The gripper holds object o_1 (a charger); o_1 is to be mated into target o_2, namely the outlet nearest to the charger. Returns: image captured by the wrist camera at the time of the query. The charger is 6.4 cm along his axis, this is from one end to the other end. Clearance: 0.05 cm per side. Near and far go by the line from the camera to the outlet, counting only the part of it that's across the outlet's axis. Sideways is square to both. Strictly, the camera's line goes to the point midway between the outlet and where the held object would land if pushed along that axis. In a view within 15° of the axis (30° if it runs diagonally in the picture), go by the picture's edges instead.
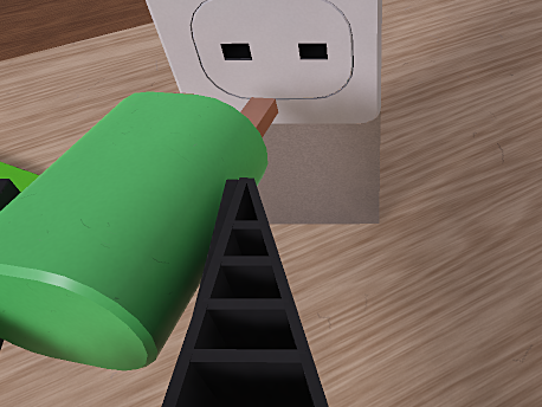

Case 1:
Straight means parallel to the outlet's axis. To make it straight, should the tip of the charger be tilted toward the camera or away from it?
The tip should be tilted 3° toward the camera.
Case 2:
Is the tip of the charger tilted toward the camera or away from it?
away
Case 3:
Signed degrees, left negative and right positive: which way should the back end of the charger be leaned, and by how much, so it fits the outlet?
+15°
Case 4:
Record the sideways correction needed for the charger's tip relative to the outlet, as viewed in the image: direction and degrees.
Left, 15°
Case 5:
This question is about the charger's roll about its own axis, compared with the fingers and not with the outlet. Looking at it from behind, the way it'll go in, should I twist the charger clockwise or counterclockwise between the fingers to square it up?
clockwise
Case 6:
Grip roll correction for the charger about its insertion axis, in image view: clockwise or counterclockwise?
clockwise
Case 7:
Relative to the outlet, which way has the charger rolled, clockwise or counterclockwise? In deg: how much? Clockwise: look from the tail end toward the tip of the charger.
5° counterclockwise
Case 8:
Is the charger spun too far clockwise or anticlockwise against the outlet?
anticlockwise
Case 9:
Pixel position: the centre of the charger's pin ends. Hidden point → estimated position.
(225, 101)
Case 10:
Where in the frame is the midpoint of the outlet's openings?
(274, 51)
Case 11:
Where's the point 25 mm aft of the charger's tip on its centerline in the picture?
(173, 164)
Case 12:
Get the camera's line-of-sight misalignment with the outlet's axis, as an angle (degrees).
37
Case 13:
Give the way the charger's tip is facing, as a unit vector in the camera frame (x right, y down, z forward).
[0.22, -0.63, 0.74]
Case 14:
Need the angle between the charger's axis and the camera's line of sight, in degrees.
44
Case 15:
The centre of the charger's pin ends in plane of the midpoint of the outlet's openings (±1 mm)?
No
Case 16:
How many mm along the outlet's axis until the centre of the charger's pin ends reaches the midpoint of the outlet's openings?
24 mm
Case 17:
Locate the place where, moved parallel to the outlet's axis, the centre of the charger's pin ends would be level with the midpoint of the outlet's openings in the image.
(241, 44)
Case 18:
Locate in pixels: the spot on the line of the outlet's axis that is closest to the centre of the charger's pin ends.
(262, 108)
